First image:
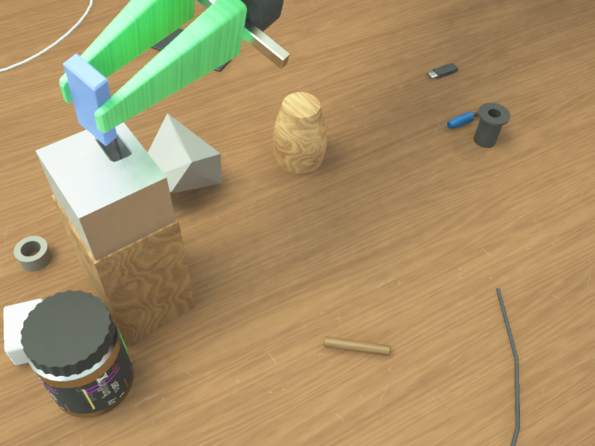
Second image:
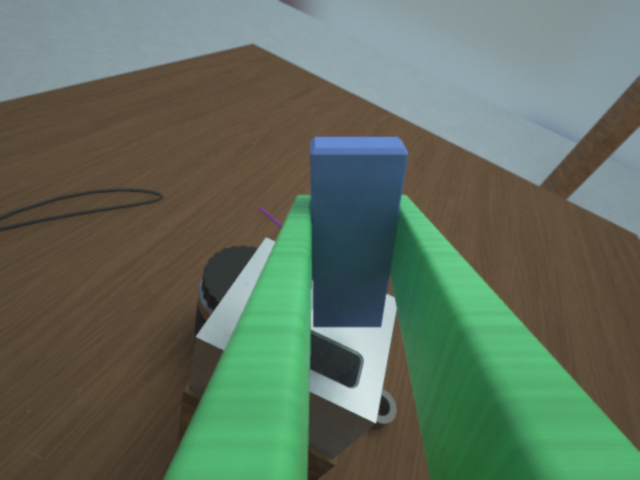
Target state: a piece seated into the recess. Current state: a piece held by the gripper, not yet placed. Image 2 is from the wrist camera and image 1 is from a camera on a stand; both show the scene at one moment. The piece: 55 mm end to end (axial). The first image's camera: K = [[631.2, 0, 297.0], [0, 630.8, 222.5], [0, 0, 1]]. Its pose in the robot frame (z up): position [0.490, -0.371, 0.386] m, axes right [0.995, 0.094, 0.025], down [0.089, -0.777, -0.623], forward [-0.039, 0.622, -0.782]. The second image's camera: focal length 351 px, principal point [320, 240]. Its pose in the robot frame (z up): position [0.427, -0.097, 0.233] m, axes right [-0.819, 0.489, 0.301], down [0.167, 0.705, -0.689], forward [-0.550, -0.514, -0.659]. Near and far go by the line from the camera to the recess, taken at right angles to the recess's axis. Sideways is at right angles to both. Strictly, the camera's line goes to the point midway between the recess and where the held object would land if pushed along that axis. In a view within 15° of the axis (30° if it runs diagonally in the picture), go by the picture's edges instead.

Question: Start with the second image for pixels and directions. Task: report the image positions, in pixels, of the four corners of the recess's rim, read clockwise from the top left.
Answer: [299, 325], [363, 356], [355, 388], [285, 355]
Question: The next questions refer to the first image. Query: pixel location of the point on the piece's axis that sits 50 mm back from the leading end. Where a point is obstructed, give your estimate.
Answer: [86, 77]
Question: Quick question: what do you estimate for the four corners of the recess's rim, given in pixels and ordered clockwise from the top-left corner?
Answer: [94, 137], [113, 129], [132, 153], [112, 162]
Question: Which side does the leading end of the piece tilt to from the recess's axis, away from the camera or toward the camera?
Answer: Away
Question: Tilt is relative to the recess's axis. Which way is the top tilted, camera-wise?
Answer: Toward the camera.
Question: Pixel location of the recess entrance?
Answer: [113, 145]
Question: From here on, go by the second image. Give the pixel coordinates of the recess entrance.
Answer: [325, 355]
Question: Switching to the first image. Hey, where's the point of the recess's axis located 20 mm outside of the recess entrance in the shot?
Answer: [105, 118]
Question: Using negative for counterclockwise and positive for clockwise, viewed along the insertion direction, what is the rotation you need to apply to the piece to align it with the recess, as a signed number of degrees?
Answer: +17°
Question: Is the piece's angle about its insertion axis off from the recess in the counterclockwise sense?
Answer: Yes.
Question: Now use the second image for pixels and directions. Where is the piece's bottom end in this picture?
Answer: [346, 318]
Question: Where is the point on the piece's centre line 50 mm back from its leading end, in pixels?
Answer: [356, 164]
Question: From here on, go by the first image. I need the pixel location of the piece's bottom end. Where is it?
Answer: [98, 130]
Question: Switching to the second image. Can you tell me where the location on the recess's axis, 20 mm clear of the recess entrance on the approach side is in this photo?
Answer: [348, 322]
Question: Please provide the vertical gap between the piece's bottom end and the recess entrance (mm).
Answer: 14.1 mm
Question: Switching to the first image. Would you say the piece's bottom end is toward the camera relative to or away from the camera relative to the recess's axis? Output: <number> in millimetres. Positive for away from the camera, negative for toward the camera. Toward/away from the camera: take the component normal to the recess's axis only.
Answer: -1.2
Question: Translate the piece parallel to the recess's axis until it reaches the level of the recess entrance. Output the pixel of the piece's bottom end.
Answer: [103, 149]
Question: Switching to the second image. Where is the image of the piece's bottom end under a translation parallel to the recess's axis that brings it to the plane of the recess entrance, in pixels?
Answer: [331, 341]
